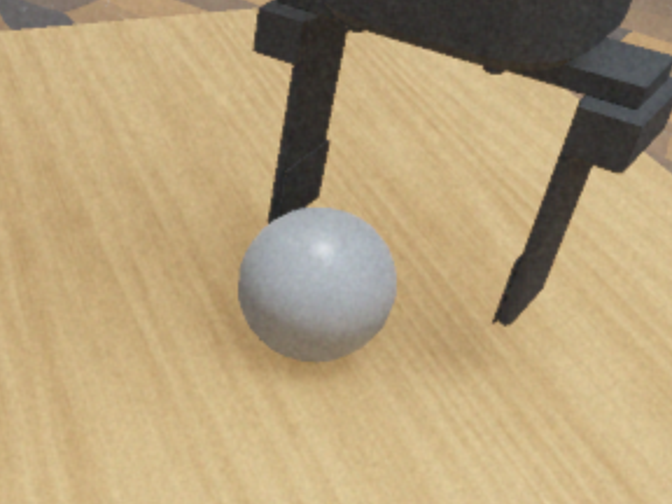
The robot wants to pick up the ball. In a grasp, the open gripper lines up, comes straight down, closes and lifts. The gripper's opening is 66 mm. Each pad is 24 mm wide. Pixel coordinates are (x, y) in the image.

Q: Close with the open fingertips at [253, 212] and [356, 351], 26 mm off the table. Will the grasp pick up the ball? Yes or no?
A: Yes
